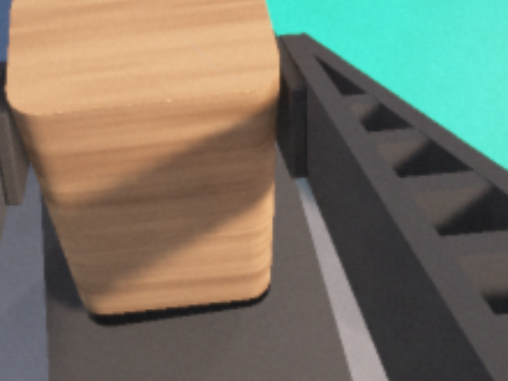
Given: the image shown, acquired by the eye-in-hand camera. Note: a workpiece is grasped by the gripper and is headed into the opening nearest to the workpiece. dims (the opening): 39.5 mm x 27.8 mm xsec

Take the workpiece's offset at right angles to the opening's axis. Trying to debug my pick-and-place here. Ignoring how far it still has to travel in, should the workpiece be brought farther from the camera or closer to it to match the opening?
Farther
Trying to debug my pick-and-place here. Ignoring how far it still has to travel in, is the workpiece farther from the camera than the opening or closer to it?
Closer
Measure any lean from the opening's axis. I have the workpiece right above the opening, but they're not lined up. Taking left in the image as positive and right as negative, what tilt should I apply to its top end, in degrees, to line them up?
-2°
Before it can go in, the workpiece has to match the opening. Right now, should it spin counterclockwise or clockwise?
counterclockwise
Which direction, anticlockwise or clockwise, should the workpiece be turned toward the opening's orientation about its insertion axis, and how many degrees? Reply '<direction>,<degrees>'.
anticlockwise,3
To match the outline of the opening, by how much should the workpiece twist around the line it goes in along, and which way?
Anticlockwise, 3°.
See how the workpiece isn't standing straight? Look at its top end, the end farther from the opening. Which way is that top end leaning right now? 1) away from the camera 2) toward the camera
1
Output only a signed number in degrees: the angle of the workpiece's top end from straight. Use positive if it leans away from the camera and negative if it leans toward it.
2
